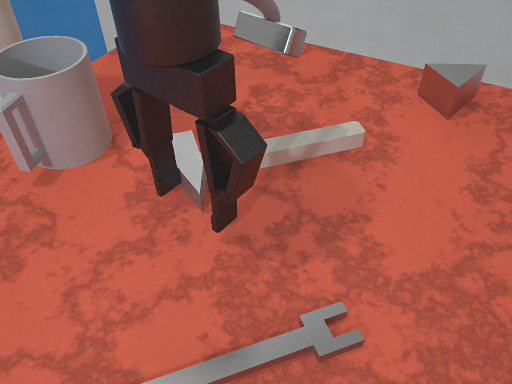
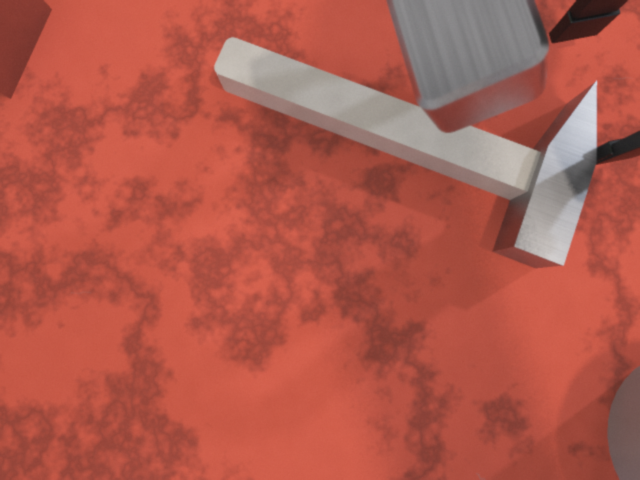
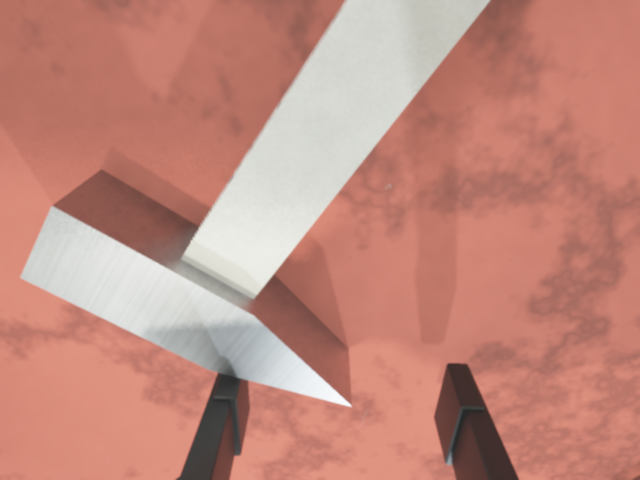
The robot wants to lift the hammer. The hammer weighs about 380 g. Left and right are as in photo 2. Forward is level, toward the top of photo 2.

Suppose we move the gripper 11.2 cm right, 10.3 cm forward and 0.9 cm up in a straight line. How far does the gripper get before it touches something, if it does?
All the way
